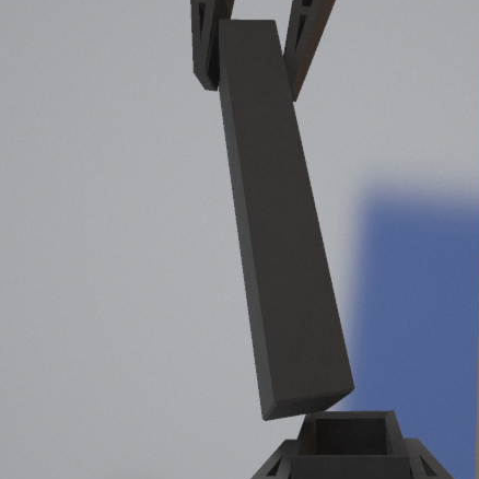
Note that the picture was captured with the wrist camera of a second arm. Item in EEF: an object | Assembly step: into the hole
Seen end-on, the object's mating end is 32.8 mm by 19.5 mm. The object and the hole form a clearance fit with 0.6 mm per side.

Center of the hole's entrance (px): (349, 430)
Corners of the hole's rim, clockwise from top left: (315, 413), (384, 413), (394, 452), (304, 453)
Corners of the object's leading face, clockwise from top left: (277, 404), (352, 392), (325, 410), (265, 421)
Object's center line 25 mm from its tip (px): (289, 316)
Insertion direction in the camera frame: [0.04, 0.99, -0.10]
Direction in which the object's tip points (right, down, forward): [0.18, 0.89, -0.42]
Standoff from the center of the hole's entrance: 6 mm
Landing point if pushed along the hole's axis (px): (305, 433)
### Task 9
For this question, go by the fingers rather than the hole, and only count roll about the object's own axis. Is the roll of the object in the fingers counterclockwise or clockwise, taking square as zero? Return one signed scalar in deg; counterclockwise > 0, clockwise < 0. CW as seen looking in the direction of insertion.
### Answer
9
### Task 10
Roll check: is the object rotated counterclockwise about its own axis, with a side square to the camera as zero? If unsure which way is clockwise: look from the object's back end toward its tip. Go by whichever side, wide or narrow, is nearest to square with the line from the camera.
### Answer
Yes
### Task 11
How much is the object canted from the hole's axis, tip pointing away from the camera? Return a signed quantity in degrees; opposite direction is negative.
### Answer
-20
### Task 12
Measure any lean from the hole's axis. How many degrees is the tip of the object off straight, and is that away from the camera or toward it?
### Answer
20°, toward the camera
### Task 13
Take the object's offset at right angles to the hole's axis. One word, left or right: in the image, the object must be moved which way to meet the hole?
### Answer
right
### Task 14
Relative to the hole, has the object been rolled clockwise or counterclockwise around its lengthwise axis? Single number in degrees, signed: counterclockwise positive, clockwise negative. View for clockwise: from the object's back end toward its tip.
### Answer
17
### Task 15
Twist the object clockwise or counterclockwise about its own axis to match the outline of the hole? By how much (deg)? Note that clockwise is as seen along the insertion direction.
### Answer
17° clockwise
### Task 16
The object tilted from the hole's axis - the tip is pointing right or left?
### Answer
Right
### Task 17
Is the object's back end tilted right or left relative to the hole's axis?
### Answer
Left
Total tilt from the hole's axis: 21°
